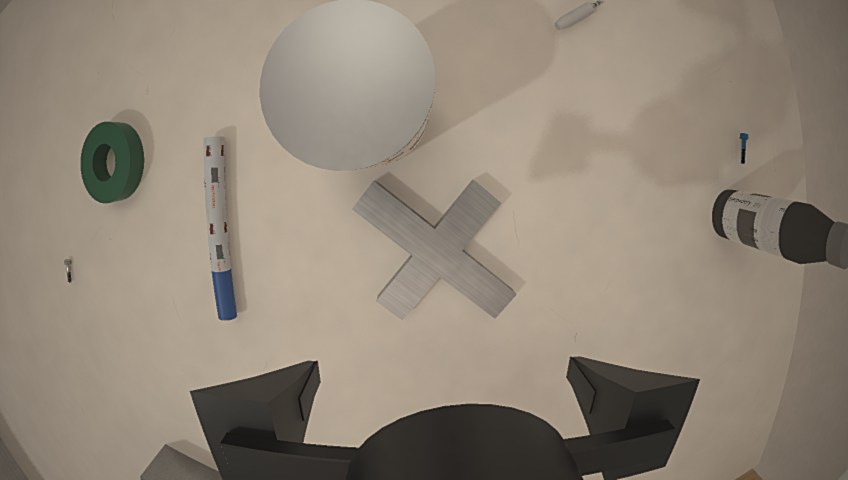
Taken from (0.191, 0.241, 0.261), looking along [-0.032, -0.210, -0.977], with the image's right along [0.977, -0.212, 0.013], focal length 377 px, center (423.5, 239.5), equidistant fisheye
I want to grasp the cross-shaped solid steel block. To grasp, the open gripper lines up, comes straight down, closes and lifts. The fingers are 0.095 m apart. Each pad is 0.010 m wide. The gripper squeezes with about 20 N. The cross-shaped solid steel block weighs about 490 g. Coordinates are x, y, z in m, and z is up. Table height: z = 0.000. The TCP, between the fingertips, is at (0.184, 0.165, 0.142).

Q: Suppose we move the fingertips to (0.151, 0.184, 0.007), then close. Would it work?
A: No

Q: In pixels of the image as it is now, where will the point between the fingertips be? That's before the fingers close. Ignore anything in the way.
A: (381, 253)
